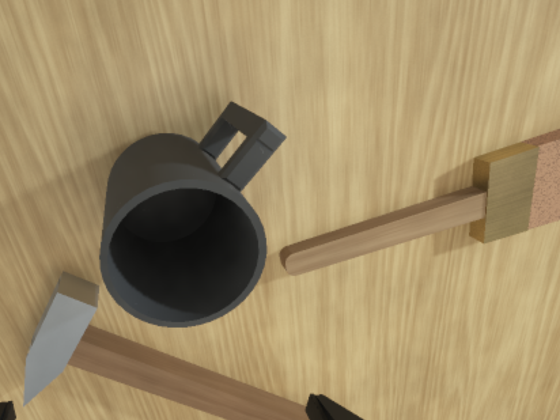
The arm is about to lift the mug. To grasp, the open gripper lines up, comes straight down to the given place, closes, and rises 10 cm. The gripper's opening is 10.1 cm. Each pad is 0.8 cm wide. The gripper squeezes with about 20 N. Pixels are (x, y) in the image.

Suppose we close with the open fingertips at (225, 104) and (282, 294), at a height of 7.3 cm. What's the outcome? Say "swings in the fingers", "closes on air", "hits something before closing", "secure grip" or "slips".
secure grip
